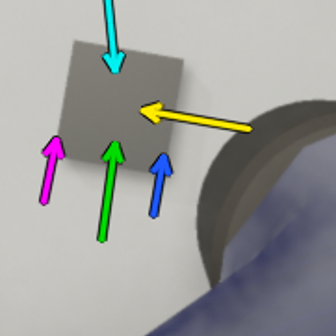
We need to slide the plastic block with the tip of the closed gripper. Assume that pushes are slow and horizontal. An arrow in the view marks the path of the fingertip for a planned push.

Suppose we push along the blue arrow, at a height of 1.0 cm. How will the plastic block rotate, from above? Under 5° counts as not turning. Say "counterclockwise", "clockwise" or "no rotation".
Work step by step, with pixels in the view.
The push goes from (153, 214) to (163, 157).
In the view, it goes mostly up.
The center of mass is at (119, 105).
The push's line passes right of the center of mass.
Pushing up, right of the center of mass, turns it counterclockwise.
Answer: counterclockwise
